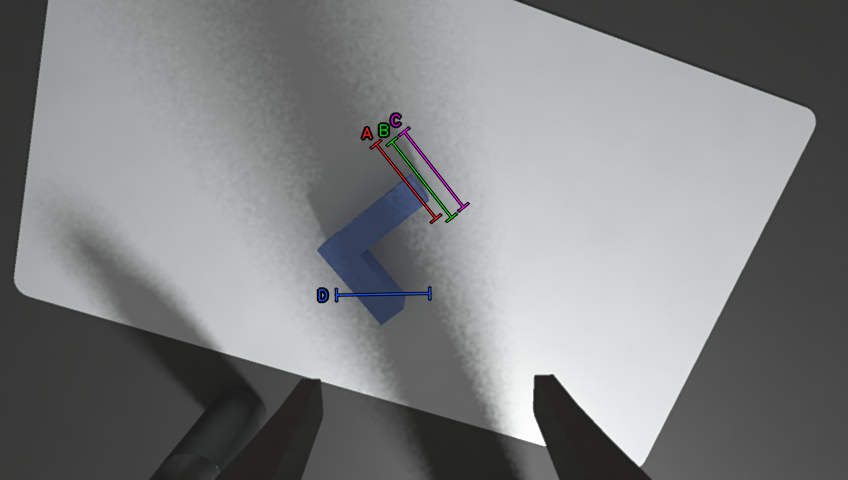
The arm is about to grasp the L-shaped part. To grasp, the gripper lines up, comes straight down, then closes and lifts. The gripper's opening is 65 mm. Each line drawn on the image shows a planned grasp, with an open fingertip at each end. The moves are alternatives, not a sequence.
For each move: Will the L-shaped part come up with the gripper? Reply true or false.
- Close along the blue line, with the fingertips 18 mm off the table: true
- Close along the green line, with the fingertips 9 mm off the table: true
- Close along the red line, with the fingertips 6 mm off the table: true
